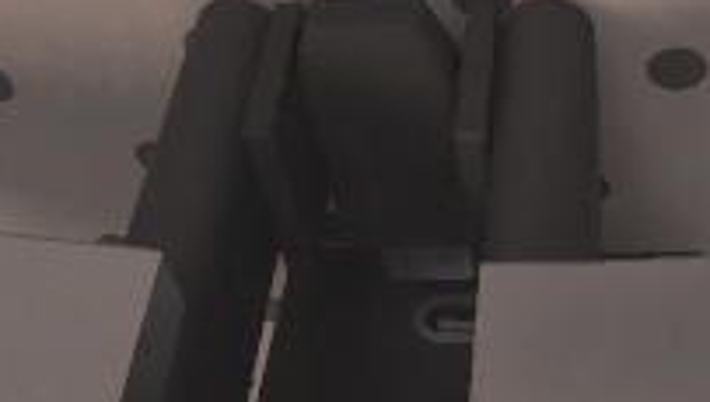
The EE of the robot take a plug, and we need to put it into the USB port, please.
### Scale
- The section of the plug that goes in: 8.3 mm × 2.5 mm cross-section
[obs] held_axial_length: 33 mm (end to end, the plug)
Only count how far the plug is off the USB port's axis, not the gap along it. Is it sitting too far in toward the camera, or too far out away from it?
Too far out away from it
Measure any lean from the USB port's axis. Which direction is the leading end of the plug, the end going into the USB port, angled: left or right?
right
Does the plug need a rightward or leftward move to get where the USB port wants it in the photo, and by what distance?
Rightward, 3 mm
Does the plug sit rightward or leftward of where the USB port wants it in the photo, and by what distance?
Leftward, 3 mm
